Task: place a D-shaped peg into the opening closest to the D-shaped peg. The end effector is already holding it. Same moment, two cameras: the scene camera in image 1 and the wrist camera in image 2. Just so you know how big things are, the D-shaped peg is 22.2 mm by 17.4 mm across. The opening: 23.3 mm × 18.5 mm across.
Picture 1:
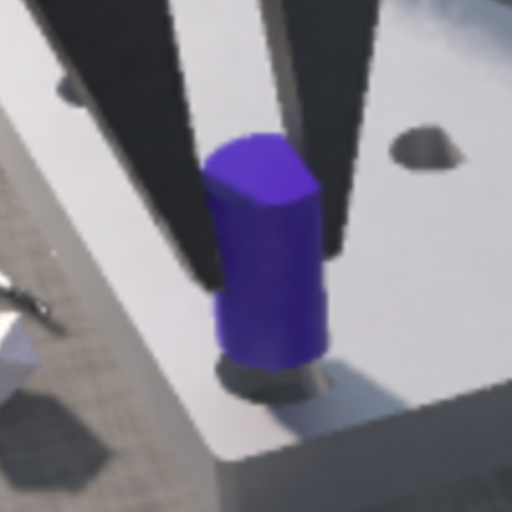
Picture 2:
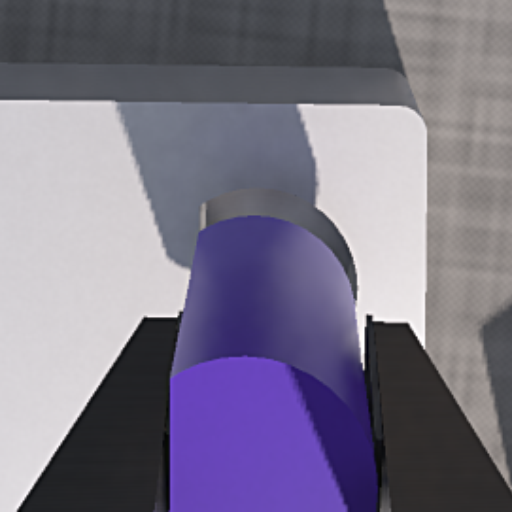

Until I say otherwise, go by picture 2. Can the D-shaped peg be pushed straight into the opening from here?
Yes. It's lined up and straight, so slide it straight in.
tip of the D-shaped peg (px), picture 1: [278, 331]
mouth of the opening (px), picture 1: [280, 365]
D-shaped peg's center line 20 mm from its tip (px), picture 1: [270, 239]
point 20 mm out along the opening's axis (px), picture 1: [273, 274]
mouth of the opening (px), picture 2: [257, 286]
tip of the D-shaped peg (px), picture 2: [255, 314]
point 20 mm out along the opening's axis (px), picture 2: [253, 364]
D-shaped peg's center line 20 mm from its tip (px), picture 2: [249, 401]
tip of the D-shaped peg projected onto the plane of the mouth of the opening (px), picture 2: [256, 287]
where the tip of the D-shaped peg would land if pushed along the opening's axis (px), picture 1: [280, 364]
